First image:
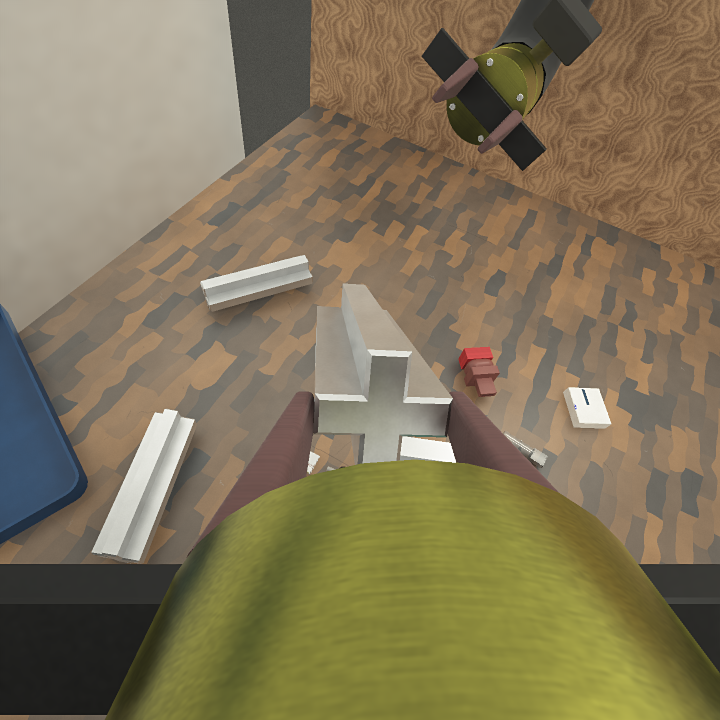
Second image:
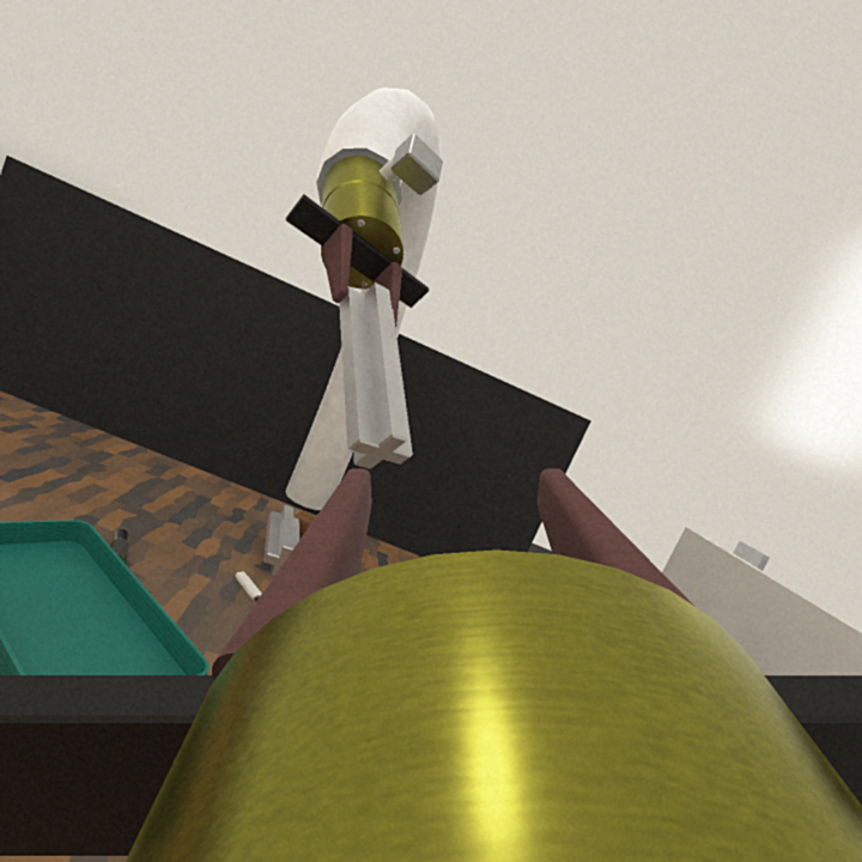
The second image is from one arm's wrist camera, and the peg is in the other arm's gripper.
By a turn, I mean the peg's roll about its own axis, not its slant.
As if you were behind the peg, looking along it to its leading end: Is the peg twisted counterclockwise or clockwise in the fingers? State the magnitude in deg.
4.3 degrees clockwise

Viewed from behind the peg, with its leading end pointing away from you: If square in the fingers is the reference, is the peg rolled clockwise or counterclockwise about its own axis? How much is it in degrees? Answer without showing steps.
4.3 degrees clockwise

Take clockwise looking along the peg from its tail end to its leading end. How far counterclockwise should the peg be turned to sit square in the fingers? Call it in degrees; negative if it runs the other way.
+4.3
